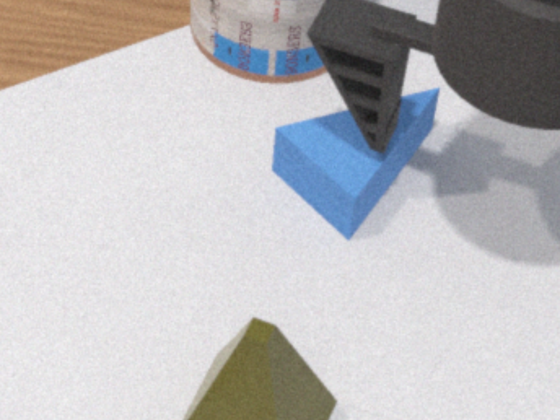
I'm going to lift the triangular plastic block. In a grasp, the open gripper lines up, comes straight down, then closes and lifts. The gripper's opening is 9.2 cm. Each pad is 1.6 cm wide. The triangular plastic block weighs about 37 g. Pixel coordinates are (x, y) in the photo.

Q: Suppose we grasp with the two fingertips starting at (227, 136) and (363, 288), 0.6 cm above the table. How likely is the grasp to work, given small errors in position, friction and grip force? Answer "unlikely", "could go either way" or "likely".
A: could go either way
